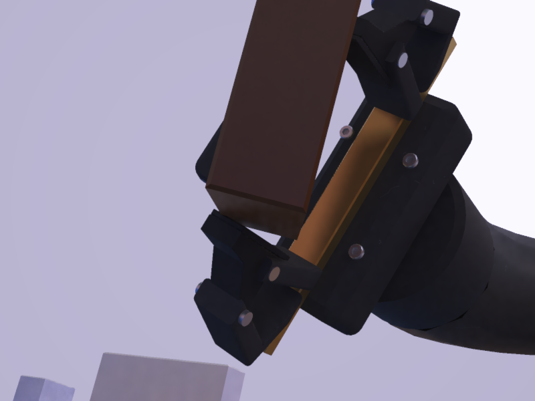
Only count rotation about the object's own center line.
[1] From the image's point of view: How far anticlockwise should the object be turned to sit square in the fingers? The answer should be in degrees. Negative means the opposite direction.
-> -16.5
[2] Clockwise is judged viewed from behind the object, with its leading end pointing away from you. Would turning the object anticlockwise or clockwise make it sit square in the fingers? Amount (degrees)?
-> 16.5° anticlockwise
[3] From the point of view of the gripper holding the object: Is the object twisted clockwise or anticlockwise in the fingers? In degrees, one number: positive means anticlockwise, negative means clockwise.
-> -16.5
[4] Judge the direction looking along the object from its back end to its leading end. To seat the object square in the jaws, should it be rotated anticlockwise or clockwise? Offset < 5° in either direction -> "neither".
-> anticlockwise
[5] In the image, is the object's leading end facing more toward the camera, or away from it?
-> toward
